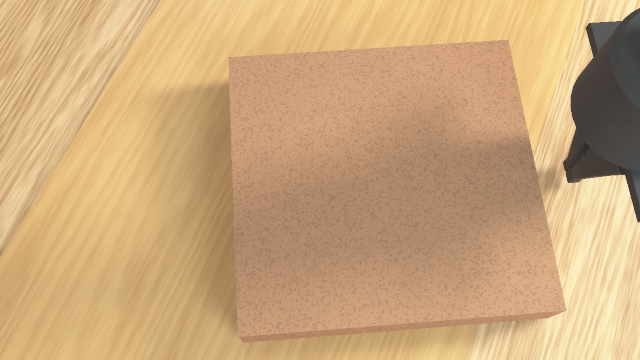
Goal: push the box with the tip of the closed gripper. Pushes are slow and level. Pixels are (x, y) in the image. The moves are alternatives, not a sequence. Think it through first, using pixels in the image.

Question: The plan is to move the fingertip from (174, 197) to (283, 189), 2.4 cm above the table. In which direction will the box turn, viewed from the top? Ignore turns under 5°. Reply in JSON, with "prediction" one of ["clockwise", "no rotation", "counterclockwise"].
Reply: Center of mass: (382, 183)
Looking along the push, its line passes 0.2 cm right of the center of mass.
That leaves almost no lever to turn it.
Answer: {"prediction": "no rotation"}

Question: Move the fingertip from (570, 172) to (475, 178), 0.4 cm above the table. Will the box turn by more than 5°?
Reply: Center of mass: (382, 183)
Looking along the push, its line passes 0.3 cm right of the center of mass.
That leaves almost no lever to turn it.
Answer: No

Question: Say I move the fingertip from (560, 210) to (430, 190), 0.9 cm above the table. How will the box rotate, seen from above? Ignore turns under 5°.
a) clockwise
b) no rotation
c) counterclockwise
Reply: Center of mass: (382, 183)
Looking along the push, its line passes 0.3 cm right of the center of mass.
That leaves almost no lever to turn it.
Answer: b

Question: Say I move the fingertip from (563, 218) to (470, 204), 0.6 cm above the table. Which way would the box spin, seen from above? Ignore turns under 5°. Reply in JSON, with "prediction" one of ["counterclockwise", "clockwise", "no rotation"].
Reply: Center of mass: (382, 183)
Looking along the push, its line passes 0.1 cm left of the center of mass.
That leaves almost no lever to turn it.
Answer: {"prediction": "no rotation"}

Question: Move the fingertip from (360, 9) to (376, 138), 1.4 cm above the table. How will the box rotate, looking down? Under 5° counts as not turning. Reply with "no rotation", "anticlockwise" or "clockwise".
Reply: Center of mass: (382, 183)
The line of the push goes through the center of mass.
That leaves almost no lever to turn it.
Answer: no rotation
